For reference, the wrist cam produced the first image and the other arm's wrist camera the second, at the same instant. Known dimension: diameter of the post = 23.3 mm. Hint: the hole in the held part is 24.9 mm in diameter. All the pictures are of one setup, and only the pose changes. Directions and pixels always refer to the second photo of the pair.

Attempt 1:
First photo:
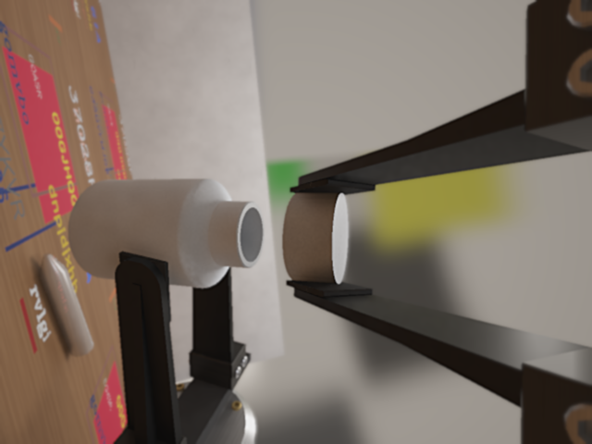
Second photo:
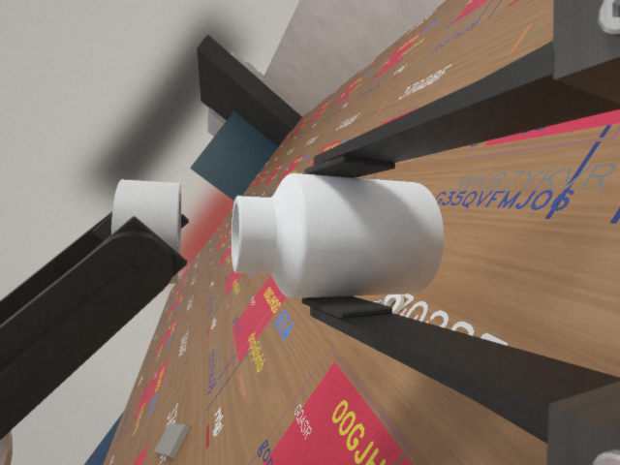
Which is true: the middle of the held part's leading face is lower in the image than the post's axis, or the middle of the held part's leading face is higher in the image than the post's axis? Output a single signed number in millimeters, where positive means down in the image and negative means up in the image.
0.0
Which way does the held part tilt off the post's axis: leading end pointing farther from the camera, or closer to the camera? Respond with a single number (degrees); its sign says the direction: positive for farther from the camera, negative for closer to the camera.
0
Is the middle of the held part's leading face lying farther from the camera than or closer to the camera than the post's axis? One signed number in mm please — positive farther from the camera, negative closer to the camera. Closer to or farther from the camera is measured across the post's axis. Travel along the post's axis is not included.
0.0
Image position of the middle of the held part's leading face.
(179, 233)
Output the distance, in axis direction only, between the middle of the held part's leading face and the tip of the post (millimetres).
15.9 mm

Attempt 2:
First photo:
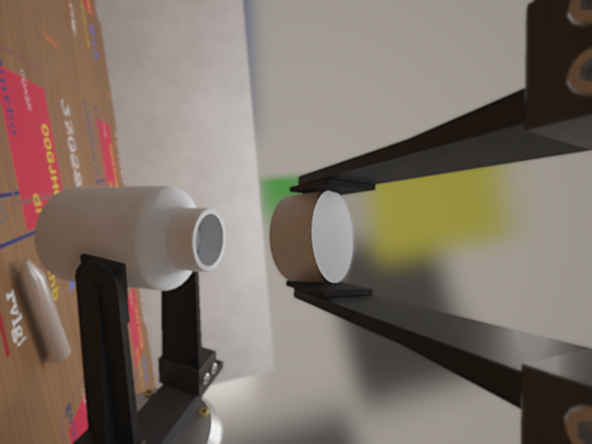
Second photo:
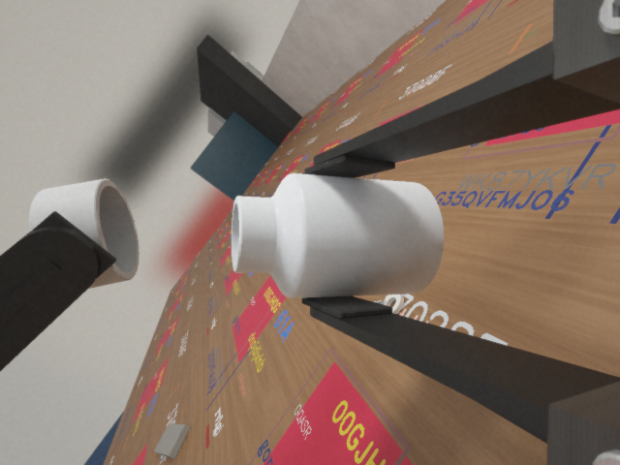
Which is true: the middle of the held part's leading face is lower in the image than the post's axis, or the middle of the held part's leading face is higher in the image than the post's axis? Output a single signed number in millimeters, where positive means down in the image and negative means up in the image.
-0.7
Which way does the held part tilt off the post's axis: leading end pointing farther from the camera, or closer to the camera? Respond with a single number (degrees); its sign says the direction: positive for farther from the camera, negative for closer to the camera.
-10
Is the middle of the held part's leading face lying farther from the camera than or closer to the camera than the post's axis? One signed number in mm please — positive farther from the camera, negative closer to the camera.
1.7
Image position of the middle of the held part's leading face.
(120, 229)
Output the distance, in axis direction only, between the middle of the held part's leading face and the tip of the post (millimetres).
31.7 mm

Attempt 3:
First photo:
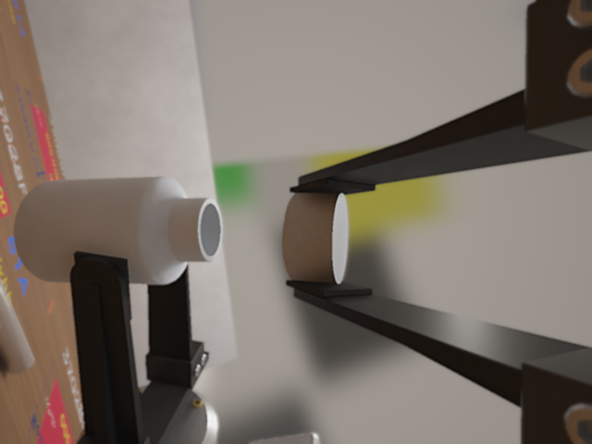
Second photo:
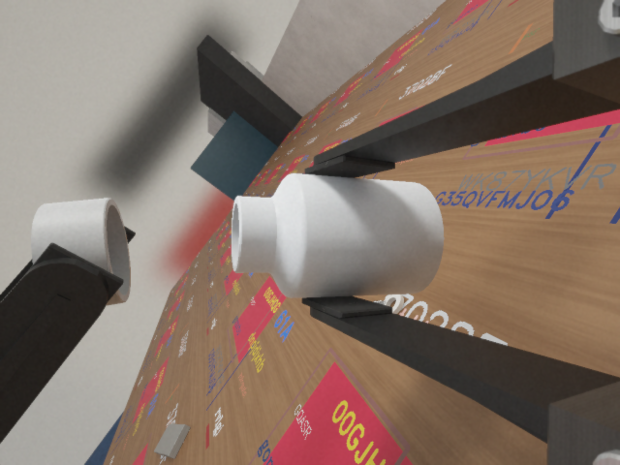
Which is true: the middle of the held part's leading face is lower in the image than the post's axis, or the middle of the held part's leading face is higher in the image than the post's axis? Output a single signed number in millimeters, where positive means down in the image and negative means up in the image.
4.9
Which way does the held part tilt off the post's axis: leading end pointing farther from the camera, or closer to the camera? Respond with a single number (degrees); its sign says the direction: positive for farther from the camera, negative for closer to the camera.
-1
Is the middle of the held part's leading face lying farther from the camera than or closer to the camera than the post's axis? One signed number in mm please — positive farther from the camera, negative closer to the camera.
-0.7
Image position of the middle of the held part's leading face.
(119, 250)
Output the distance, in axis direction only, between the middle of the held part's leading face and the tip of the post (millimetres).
31.4 mm
